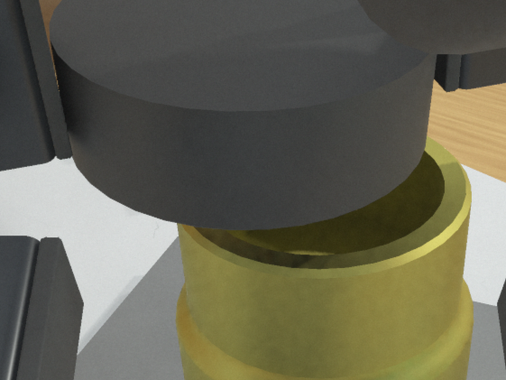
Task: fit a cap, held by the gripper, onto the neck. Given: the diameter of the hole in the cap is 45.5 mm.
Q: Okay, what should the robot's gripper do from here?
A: Swing the cap's top 3° left, pivoting on its lower end. Shift the cap 0.0102 m right and 0.0008 m toward the camera. Then guide it straight on.
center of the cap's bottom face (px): (248, 127)
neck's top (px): (321, 182)
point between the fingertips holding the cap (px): (255, 105)
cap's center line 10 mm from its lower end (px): (246, 60)
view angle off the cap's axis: 60°
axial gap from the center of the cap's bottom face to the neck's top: 0.0091 m
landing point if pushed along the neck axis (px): (252, 182)
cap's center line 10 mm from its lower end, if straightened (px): (243, 59)
